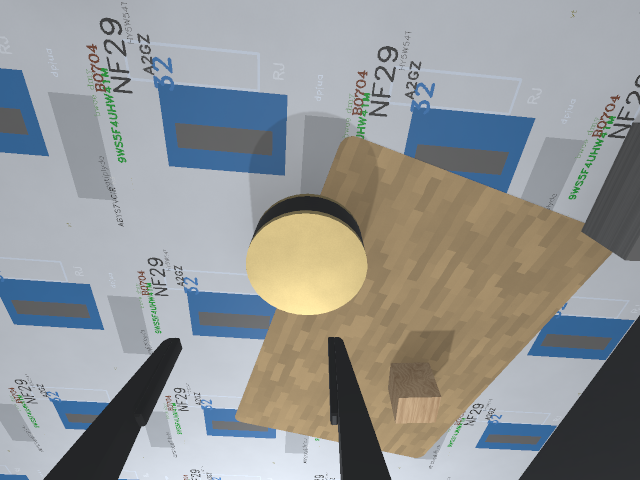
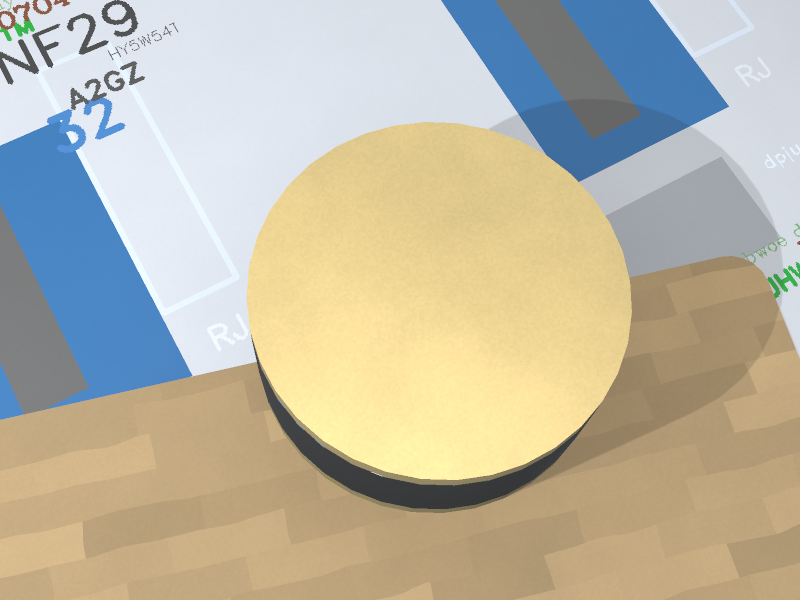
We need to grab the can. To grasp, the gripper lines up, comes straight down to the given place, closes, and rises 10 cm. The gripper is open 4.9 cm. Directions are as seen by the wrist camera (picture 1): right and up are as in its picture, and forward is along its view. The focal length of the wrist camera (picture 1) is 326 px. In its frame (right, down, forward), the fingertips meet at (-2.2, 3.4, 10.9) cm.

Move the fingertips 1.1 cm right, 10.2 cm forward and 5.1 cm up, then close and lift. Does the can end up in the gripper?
No
